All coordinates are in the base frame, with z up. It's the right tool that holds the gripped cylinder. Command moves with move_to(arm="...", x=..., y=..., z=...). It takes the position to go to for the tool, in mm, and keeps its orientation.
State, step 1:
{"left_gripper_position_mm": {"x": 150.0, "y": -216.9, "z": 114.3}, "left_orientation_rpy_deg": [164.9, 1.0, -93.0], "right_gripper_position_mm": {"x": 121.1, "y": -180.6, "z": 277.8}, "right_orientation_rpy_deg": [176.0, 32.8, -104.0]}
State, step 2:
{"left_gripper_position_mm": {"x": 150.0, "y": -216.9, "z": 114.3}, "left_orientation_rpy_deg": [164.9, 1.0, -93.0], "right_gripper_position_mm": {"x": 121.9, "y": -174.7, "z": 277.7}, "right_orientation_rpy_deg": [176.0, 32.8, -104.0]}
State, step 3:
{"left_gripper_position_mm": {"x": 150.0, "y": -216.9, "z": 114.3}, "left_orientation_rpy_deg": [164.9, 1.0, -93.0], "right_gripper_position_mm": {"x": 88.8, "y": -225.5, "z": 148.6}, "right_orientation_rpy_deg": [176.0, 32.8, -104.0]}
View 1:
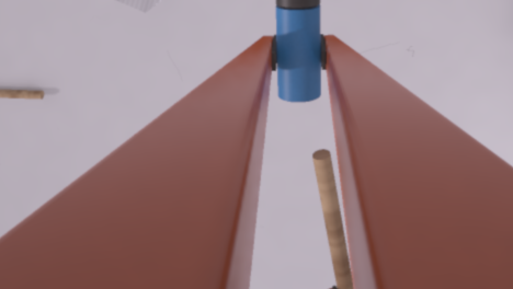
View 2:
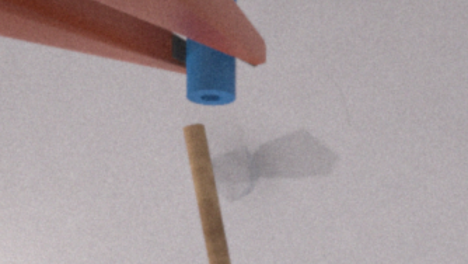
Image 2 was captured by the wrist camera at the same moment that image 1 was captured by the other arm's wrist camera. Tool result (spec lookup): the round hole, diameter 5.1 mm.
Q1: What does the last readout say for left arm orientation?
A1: [164.9, 1.0, -93.0]
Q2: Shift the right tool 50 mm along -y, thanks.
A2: move_to(arm="right", x=88.8, y=-275.5, z=148.6)
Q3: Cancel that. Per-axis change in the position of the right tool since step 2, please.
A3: {"x": -33.1, "y": -50.8, "z": -129.1}
